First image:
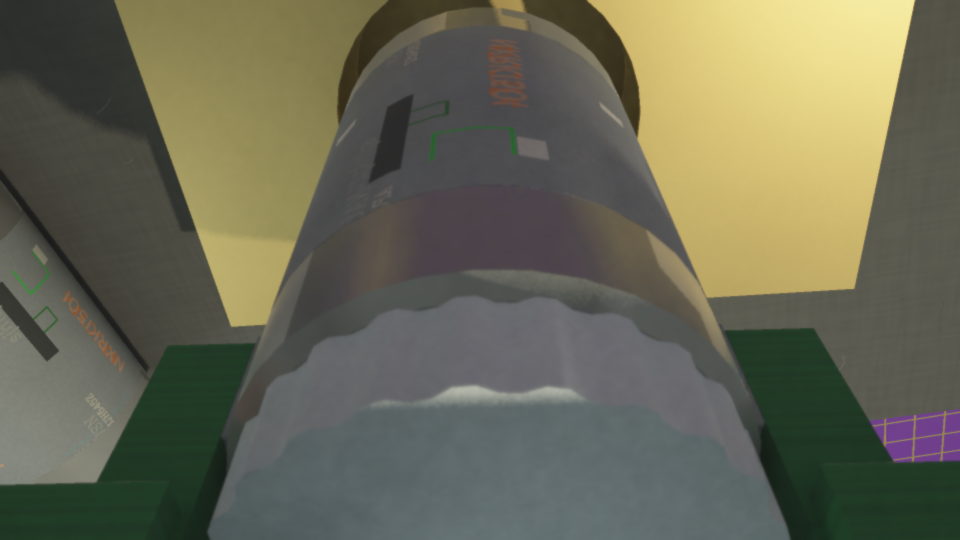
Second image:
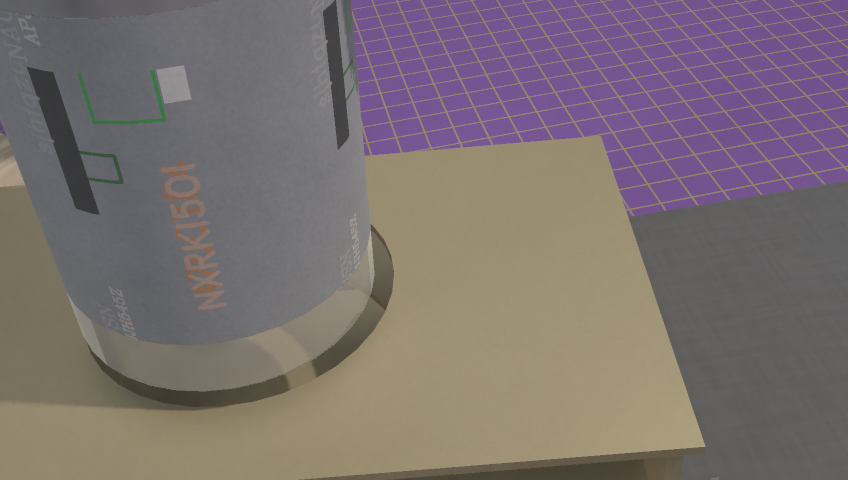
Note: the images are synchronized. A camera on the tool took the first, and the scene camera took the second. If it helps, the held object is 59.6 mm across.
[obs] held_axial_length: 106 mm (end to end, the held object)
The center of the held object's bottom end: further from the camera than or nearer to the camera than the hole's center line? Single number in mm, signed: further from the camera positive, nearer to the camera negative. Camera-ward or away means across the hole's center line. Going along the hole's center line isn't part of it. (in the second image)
-3.2
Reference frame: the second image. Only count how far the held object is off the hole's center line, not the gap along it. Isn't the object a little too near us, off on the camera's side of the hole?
Yes
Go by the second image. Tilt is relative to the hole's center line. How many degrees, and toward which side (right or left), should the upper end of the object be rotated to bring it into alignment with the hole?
2° to the left
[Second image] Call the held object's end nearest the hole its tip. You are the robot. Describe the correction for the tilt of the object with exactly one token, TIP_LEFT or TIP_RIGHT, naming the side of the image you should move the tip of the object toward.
TIP_RIGHT
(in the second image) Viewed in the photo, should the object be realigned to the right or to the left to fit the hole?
Right
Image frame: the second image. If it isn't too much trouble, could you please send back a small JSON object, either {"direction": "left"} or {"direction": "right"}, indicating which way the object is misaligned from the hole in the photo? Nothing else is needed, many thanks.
{"direction": "left"}
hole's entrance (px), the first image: (487, 124)
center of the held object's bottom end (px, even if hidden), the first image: (484, 147)
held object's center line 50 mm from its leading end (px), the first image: (487, 279)
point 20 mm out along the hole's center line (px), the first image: (485, 165)
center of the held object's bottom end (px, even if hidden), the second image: (230, 286)
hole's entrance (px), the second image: (240, 286)
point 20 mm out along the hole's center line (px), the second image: (220, 212)
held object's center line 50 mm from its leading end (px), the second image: (182, 72)
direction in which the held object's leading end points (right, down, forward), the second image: [0.03, 0.76, 0.65]
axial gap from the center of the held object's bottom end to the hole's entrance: 3.5 mm
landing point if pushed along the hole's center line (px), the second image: (233, 298)
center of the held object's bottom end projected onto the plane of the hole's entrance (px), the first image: (484, 140)
